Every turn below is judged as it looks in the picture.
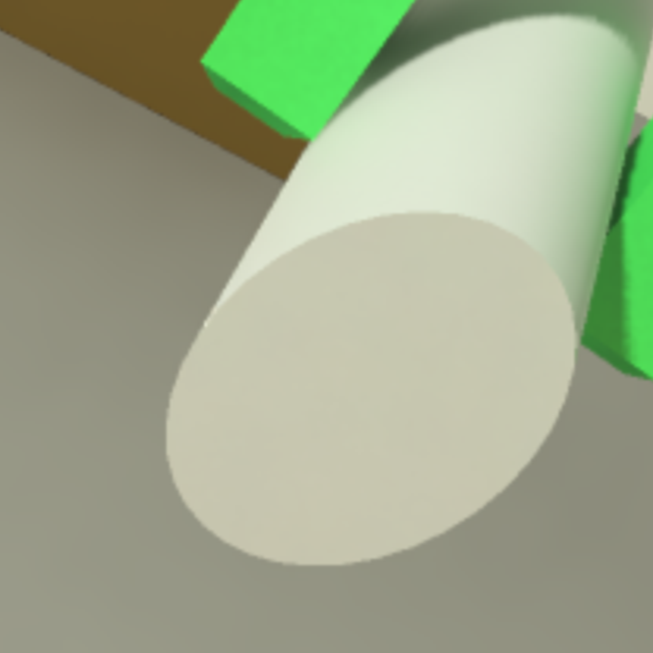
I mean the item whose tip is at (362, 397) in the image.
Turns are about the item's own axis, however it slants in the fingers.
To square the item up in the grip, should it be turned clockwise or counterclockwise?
Counterclockwise
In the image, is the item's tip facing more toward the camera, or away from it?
Toward
